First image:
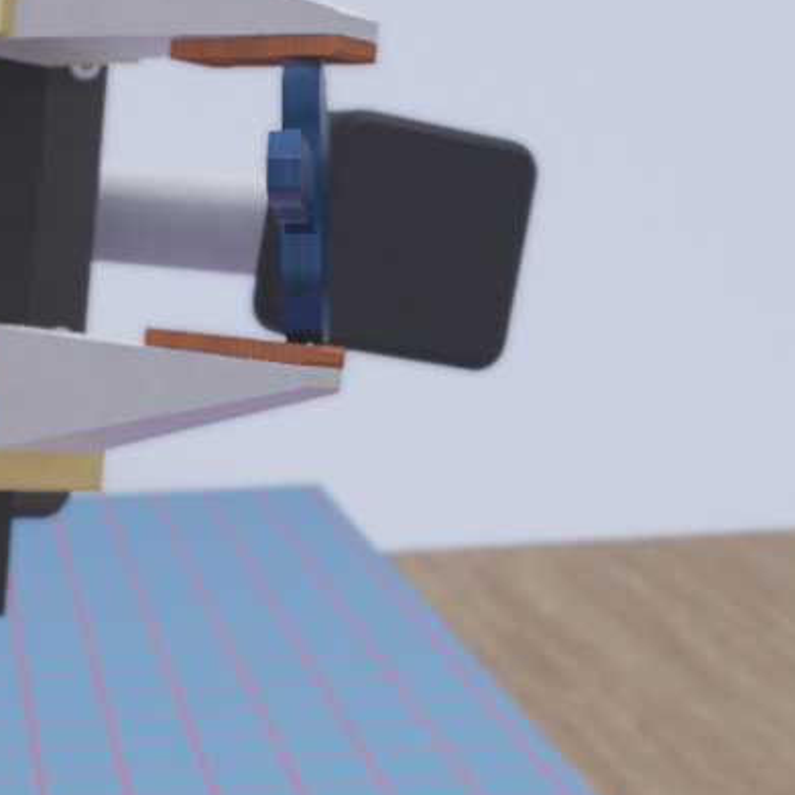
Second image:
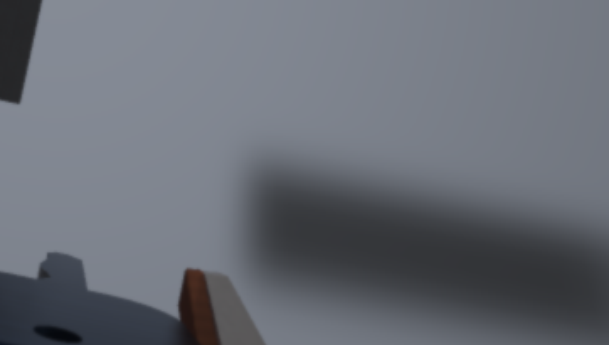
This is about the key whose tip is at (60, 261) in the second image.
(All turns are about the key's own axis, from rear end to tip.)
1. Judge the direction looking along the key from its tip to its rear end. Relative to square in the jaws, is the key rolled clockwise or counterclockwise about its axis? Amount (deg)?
6° counterclockwise
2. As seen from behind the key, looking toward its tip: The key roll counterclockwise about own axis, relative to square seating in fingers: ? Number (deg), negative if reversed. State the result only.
-6
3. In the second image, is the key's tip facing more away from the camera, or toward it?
away
